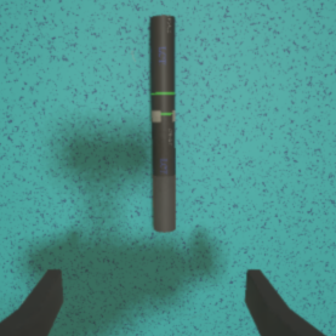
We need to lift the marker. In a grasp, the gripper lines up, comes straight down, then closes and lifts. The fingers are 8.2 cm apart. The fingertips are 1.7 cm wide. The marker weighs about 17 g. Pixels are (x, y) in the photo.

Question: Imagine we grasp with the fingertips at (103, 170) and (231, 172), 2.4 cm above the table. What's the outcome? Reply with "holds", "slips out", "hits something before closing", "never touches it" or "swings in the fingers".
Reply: never touches it
